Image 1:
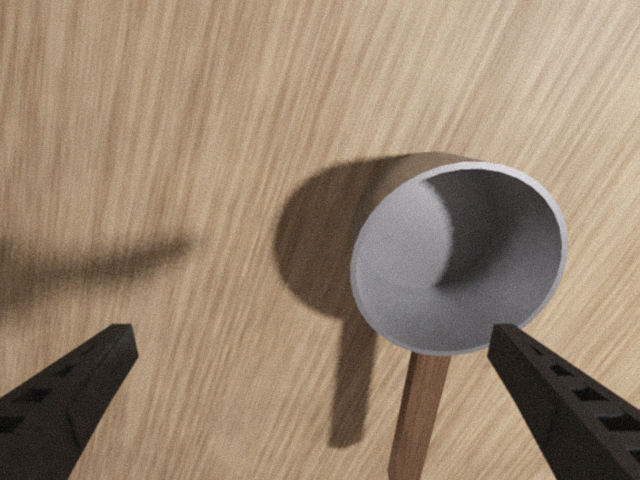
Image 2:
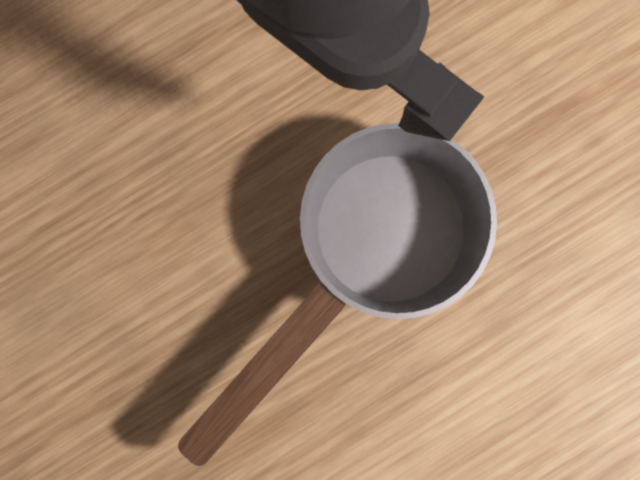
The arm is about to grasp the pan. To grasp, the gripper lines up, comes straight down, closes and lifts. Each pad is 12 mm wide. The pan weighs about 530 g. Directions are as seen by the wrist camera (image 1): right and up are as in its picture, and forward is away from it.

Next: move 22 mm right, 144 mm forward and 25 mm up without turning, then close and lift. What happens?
It's held firmly, and lifts cleanly.

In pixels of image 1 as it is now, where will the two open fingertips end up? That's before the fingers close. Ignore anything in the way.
(273, 246) and (428, 246)
